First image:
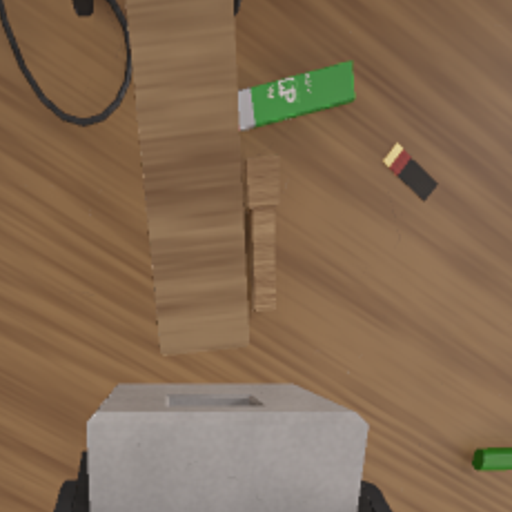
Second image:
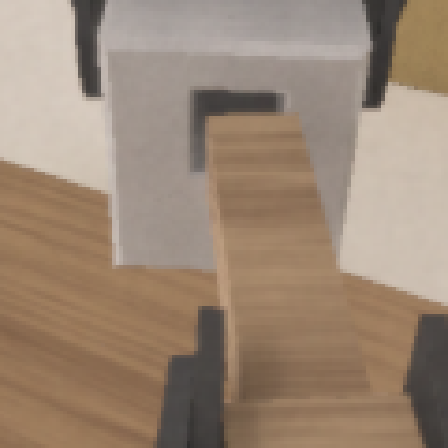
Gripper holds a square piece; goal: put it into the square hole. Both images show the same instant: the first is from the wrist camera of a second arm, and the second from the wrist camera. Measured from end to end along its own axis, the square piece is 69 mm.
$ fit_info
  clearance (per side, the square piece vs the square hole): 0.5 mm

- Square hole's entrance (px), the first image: (212, 399)
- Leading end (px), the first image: (201, 350)
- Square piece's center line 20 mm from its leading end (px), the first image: (188, 174)
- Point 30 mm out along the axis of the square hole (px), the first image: (221, 142)
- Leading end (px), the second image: (250, 152)
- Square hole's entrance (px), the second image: (236, 135)
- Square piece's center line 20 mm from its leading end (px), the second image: (269, 254)
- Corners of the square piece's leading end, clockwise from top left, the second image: (206, 113), (297, 111), (290, 189), (206, 191)
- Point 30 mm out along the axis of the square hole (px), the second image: (232, 282)
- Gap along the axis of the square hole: 6.6 mm
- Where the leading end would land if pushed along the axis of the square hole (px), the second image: (250, 125)
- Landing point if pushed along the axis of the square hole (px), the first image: (200, 401)
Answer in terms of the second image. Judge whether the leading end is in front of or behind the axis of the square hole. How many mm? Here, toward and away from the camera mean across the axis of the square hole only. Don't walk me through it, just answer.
1.4 mm in front
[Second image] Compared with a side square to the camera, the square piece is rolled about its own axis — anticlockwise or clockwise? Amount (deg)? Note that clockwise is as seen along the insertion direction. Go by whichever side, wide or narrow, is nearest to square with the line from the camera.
11.4° clockwise
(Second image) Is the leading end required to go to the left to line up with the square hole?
Yes
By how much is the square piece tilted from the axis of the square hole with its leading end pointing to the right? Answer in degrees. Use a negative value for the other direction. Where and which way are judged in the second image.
-6.1
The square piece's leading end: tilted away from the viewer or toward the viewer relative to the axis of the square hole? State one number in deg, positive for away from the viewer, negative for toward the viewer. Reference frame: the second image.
-0.9
